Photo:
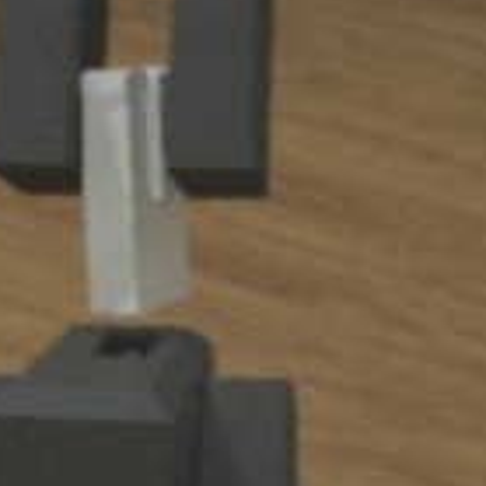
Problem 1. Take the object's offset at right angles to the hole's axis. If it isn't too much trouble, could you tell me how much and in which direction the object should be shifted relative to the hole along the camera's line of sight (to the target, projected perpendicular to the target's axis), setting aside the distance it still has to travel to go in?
7.6 mm toward the camera
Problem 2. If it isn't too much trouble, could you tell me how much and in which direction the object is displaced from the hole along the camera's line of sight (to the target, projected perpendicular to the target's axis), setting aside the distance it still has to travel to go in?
7.6 mm away from the camera
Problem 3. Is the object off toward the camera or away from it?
away
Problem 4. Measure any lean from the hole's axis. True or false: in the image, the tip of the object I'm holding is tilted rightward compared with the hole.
True
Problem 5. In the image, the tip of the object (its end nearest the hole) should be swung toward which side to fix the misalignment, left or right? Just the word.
left
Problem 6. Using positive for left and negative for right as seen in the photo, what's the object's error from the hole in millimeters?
-1.4 mm
